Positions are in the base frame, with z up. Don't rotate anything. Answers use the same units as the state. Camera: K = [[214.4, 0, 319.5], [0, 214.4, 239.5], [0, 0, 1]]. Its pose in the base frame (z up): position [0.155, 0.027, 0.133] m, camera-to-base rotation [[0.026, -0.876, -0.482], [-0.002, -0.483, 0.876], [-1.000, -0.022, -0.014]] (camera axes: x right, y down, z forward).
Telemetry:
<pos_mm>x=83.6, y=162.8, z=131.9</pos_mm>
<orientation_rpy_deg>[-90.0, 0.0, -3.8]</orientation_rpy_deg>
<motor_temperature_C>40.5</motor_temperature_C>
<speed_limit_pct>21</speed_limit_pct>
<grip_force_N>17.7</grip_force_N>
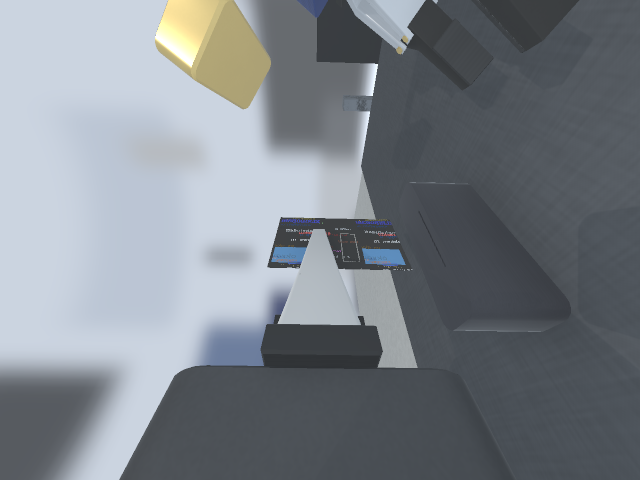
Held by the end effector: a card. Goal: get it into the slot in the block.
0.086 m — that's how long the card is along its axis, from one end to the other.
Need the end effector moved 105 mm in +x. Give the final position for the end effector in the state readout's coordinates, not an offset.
x=188.6, y=162.8, z=131.9
